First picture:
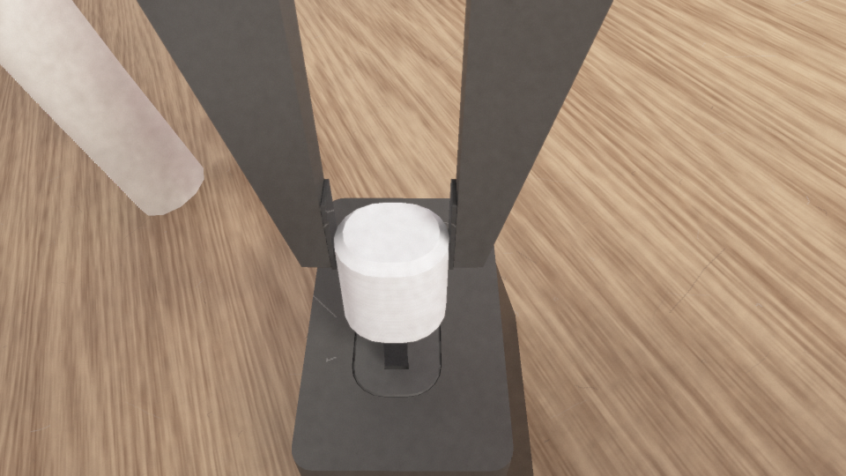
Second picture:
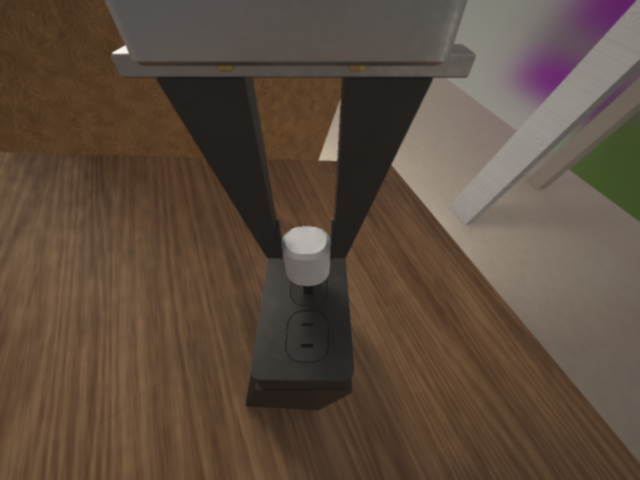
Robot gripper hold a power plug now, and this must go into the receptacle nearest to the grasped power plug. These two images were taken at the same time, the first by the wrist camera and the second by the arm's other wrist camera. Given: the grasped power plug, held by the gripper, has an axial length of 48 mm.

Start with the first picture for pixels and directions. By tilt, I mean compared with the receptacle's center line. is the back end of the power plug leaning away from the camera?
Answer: yes
